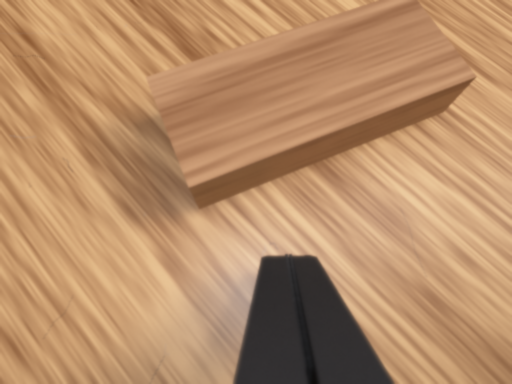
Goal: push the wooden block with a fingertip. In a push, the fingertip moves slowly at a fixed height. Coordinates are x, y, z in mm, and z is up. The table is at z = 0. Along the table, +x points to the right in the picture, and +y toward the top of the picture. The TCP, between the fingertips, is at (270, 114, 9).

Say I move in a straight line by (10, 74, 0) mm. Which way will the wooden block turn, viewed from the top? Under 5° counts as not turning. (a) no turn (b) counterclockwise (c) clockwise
c

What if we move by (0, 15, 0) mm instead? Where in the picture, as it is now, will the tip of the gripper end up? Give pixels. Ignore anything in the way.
(286, 210)
